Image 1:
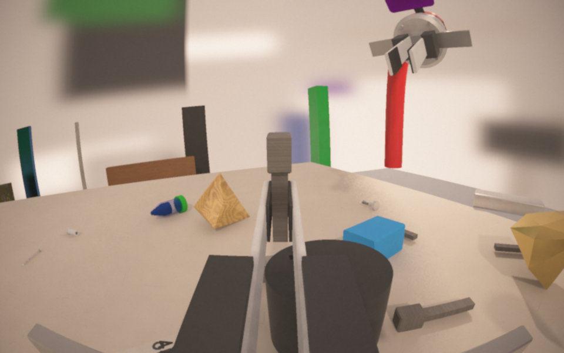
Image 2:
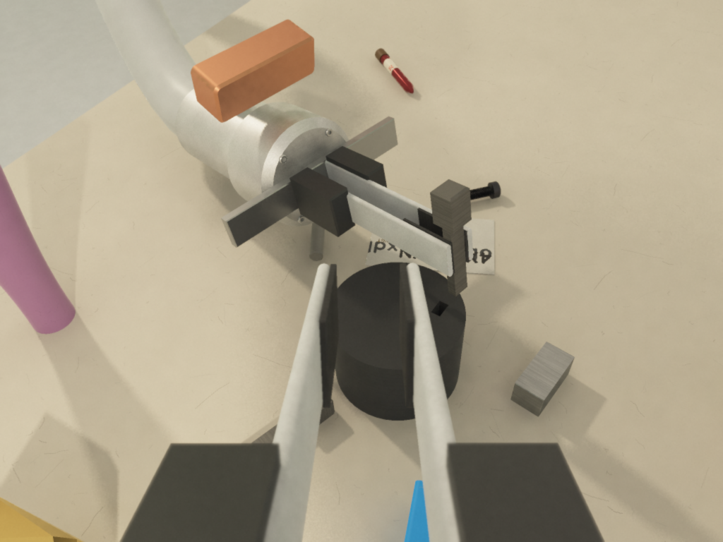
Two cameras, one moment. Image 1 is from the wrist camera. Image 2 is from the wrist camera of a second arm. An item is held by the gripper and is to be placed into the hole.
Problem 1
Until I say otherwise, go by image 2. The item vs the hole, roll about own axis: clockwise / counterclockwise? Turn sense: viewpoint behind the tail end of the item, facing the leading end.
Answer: clockwise
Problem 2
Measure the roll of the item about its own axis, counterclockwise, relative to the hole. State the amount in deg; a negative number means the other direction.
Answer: -13
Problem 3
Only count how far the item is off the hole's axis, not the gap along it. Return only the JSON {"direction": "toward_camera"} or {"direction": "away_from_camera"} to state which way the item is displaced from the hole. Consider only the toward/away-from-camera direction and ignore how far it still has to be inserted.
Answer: {"direction": "away_from_camera"}
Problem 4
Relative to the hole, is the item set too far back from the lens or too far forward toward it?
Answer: Too far back from the lens, 5.4 mm.
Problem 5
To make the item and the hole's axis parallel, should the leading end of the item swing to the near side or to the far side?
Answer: far side
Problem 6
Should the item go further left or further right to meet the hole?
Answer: left
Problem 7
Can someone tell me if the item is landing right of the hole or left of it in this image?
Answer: It's landing right of it.
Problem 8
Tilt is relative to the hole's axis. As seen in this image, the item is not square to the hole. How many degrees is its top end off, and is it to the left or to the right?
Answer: 8 degrees, to the left
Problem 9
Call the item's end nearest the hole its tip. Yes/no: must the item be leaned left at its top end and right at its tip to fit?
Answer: no
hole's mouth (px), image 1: (296, 256)
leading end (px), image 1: (280, 239)
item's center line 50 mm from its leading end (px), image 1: (279, 158)
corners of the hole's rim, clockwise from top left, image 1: (288, 255), (302, 253), (305, 257), (290, 259)
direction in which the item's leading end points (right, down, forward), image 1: [0.02, 0.94, 0.35]
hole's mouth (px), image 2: (439, 308)
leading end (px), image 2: (458, 289)
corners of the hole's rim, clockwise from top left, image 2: (439, 300), (448, 305), (439, 316), (430, 312)
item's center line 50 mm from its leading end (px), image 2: (451, 211)
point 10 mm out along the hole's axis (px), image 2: (440, 295)
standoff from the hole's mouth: 10.1 mm
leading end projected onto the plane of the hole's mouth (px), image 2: (456, 302)
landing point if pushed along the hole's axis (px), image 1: (281, 254)
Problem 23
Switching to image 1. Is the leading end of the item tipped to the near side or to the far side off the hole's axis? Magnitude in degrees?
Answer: far side, 8 degrees
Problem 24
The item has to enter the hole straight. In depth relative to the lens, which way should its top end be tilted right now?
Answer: Away from the lens
